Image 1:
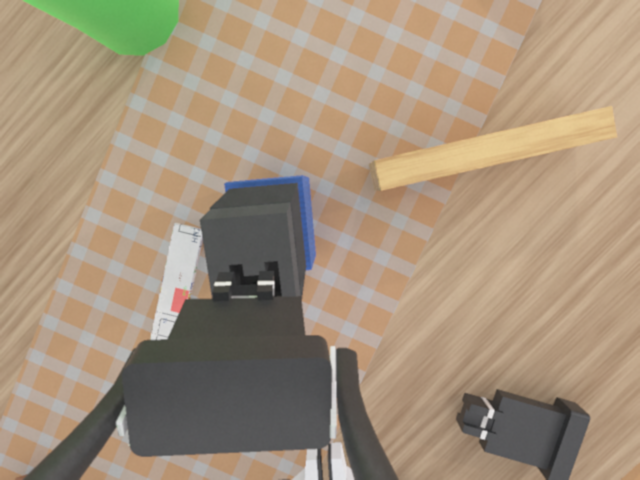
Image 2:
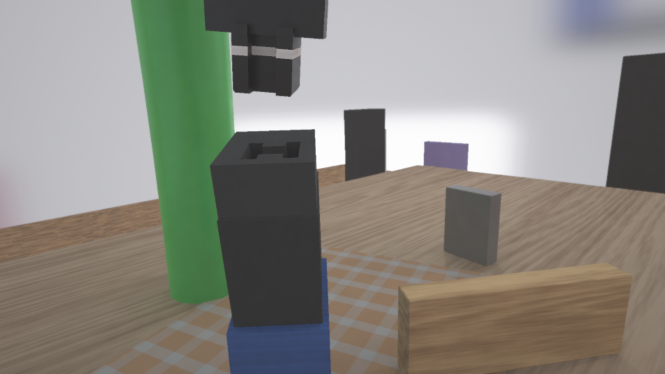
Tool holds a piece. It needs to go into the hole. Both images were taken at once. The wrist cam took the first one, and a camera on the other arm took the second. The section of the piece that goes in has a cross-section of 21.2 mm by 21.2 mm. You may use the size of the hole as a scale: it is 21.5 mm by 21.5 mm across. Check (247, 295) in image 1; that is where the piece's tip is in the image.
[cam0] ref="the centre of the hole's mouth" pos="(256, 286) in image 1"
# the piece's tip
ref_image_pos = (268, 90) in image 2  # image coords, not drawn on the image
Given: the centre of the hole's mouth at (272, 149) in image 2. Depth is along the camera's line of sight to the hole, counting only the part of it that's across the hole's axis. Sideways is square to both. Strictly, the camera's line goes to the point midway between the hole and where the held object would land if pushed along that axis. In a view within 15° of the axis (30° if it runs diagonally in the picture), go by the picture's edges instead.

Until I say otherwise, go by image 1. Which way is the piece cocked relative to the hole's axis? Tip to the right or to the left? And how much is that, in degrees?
Left, 4.8°
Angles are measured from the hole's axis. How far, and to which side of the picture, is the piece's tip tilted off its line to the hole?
4.8° to the left
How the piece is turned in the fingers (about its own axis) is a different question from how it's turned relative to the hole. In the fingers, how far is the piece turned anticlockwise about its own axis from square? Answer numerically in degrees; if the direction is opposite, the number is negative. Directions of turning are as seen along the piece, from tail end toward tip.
0.0
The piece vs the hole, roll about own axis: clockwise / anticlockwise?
Clockwise
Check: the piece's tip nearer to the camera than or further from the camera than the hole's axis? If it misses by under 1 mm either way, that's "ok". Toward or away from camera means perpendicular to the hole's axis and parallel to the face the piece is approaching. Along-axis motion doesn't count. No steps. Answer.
Nearer
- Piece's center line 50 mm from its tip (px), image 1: (238, 356)
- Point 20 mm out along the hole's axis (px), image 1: (249, 303)
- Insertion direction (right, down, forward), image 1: [0.01, -0.27, 0.96]
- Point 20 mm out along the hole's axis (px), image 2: (267, 98)
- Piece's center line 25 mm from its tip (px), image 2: (268, 19)
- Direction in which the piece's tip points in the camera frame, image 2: [-0.07, 0.92, 0.39]
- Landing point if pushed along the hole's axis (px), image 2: (273, 146)
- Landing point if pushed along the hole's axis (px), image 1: (255, 276)
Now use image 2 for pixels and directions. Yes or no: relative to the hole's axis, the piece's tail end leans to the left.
No
